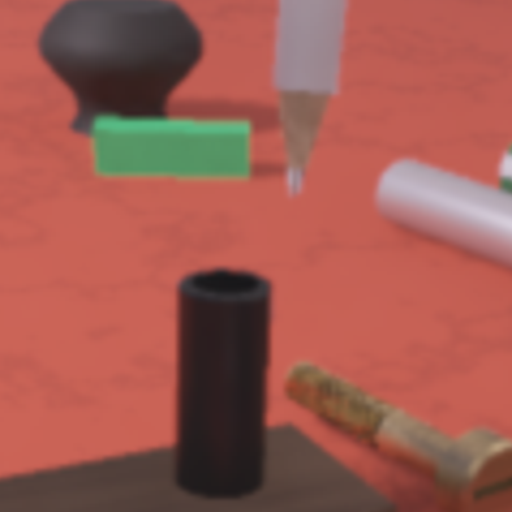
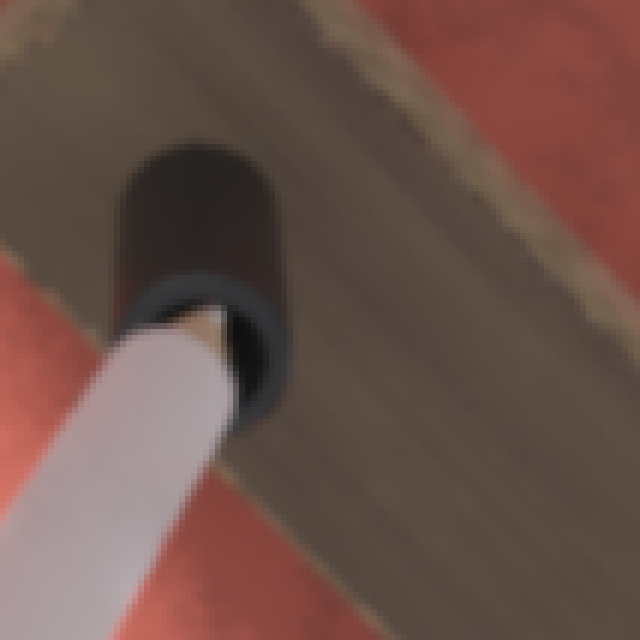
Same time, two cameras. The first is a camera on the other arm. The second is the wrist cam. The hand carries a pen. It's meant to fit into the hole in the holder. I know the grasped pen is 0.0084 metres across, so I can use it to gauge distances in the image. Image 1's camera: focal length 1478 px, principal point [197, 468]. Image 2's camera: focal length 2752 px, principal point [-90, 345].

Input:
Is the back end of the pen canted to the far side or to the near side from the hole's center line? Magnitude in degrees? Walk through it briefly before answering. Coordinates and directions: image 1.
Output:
If it were straight, the pen would be seen about 74° from end-on
It's seen about 87° from end-on
Its back end leans 87 - 74 = 13° to the far side, so its leading end points to the near side
So: Far side, 13°

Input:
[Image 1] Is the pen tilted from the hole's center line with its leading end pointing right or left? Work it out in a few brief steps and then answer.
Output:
Leading end at [294, 195]
20 mm back along its center line: [309, 37]
If it were straight, that would be at [302, 39]
The difference has a component of 7.9 px right
At about 7.91 px/mm, that's 7.9 / 7.91 = 1.0 mm
Its back end leans asin(1.0 / 20) = 3° that way, so its leading end points left
So: Left

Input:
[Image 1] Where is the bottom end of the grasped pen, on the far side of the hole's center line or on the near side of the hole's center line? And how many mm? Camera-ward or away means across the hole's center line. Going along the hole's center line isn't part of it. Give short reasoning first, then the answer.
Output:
Image 1: leading end at [294, 195], hole at [225, 282]
Image 2: leading end at [214, 313], hole at [201, 361]
Let g be the gap along the axis, d the offset away from image 1's camera, and s the offset to the right in image 1
s ≈ 8.7 mm
In image 1 it looks 11.6 mm out along the axis: 0.94 g + 0.33 d - 0.01 s = 11.6
In image 2 it looks 1.0 mm across the axis (right is positive): -0.98 d - 0.21 s = 1.0
Solving: g = 13.4 mm, d = -2.9 mm
So: Near side, 2.9 mm
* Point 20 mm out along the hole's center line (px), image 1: [230, 137]
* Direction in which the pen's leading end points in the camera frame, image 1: [-0.08, 0.97, 0.23]
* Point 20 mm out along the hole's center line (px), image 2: [204, 480]
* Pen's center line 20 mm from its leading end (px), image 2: [140, 435]
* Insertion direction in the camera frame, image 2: [0.09, -0.38, 0.92]
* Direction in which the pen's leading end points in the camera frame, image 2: [0.32, -0.38, 0.87]
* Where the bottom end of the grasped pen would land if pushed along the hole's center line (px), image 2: [211, 243]
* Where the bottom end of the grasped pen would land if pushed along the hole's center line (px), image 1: [288, 291]
